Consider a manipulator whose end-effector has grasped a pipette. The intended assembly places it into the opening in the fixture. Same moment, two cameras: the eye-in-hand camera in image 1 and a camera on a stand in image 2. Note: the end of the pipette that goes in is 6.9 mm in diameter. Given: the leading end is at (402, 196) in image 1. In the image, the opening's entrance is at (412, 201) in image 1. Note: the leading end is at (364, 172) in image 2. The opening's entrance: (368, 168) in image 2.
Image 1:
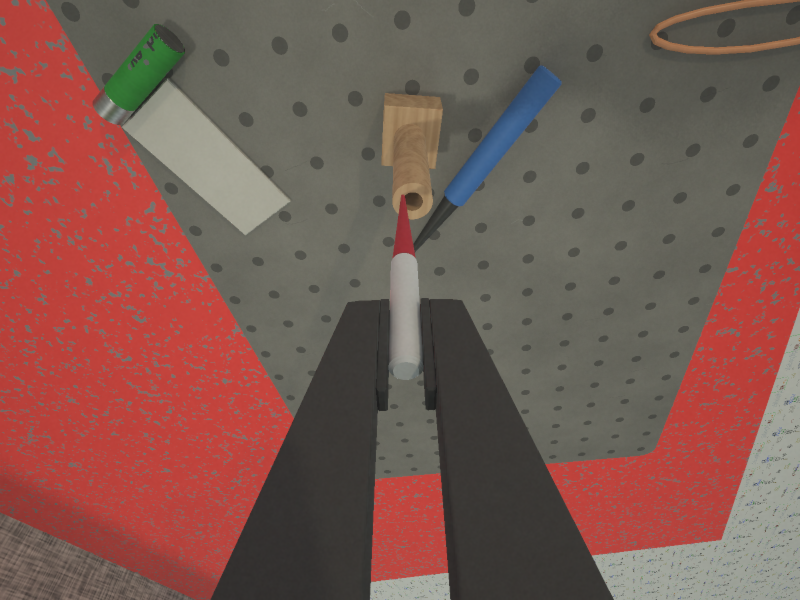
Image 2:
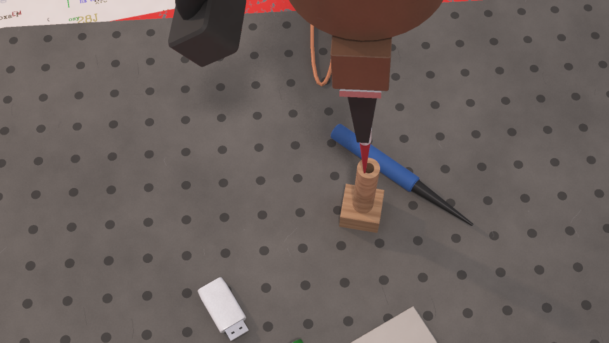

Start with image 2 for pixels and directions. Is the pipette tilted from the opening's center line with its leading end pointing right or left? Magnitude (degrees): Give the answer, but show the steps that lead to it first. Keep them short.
Leading end at (364, 172)
30 mm back along its center line: (364, 151)
If it were straight, that would be at (367, 151)
The difference has a component of 2.8 px left
At about 1.63 px/mm, that's 2.8 / 1.63 = 1.7 mm
Its rear end leans asin(1.7 / 30) = 3° that way, so its leading end points right
Answer: Right, 3°
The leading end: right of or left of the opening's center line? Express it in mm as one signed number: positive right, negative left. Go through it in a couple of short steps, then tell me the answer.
Leading end at (364, 172), opening at (368, 168)
Gap along the axis ≈ 0.2 mm
Pushed straight in, it lands at (364, 172)
Its miss has a component of 3.3 px left
Scale that way ≈ 1.54 px/mm
Offset = 3.3 / 1.54 = 2.1 mm
Answer: -2.1
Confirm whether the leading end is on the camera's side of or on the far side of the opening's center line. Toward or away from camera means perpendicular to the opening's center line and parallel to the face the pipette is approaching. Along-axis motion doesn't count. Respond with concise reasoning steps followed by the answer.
Image 2: leading end at (364, 172), opening at (368, 168)
Image 1: leading end at (402, 196), opening at (412, 201)
Let g be the gap along the axis, d the offset away from image 2's camera, and s the offset to the right in image 2
s ≈ -2.1 mm
In image 2 it looks -3.3 mm out along the axis: 0.44 g + 0.9 d = -3.3
In image 1 it looks -3.4 mm across the axis (right is positive): 0.99 d - 0.12 s = -3.4
Solving: g = 0.0 mm, d = -3.7 mm
Answer: Camera's side
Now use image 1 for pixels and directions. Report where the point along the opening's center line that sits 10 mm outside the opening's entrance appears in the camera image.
(413, 215)
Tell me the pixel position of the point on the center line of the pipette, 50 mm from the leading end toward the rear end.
(404, 274)
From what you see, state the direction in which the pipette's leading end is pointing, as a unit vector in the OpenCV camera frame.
[0.00, -0.62, 0.79]
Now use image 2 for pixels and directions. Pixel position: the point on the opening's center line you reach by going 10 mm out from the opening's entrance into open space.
(369, 161)
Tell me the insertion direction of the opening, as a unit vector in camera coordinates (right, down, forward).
[0.00, 0.43, 0.90]
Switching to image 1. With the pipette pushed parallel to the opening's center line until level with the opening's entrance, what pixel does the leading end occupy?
(402, 195)
